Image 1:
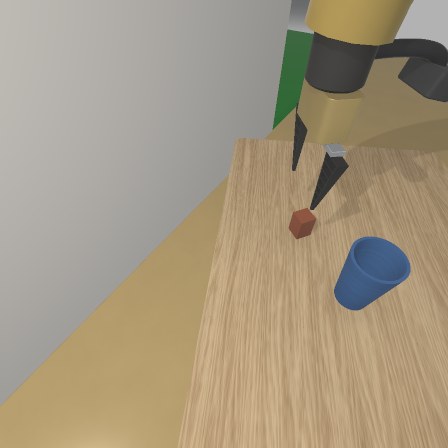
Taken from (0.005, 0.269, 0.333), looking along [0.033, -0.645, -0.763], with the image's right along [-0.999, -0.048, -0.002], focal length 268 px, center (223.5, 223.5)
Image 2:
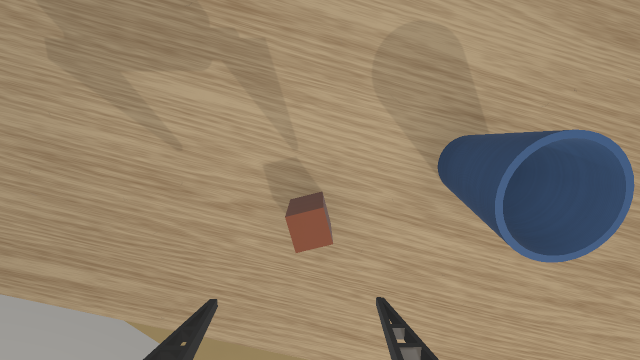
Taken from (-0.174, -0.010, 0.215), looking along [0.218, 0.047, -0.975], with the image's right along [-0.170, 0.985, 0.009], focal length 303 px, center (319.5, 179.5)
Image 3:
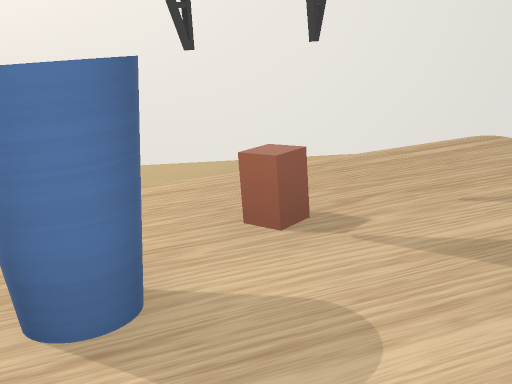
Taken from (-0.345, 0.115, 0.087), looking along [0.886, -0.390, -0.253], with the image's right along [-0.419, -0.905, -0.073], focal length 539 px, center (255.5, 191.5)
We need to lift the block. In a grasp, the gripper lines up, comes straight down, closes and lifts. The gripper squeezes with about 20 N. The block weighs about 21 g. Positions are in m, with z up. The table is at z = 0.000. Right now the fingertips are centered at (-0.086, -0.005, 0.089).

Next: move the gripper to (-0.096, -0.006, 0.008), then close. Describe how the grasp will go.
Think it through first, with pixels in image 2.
Open fingertips: (253, 221) and (356, 220)
Their height above the table: 0.008 m
Way in: clear.
The fingers overlap it by 0.030 m from their tips.
Width at the pads: 0.025 m
Once gripped, the pads press on it about 10° from head-on.
Weight: about 21 g
Center of mass: (310, 220), 0.004 m horizontally from the middle of where it's gripped
The pads can hold that.
Answer: It's held firmly, and lifts cleanly.

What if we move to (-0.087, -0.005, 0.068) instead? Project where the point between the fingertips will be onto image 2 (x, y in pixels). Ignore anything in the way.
(299, 276)

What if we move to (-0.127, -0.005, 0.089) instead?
(311, 220)

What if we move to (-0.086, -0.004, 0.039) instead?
(303, 252)

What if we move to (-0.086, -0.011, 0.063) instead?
(288, 270)
